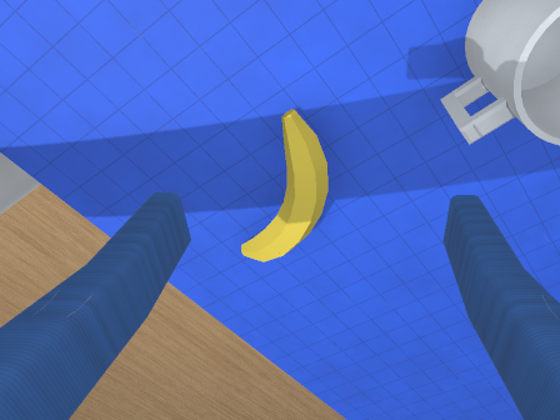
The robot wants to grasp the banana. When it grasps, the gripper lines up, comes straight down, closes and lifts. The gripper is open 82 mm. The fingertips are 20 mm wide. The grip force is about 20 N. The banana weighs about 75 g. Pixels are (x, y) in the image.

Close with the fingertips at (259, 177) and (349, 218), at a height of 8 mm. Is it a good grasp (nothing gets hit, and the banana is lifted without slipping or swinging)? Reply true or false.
true
